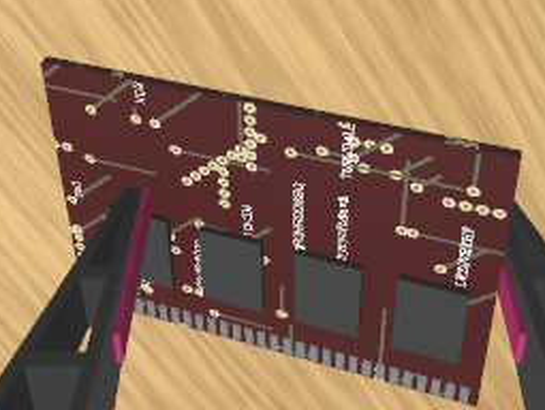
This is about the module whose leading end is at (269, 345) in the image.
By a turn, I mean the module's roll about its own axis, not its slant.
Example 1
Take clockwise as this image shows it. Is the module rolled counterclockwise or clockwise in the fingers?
Clockwise
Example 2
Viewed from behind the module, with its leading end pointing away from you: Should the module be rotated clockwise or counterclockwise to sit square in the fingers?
Counterclockwise
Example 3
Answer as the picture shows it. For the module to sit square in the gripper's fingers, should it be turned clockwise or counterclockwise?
Counterclockwise
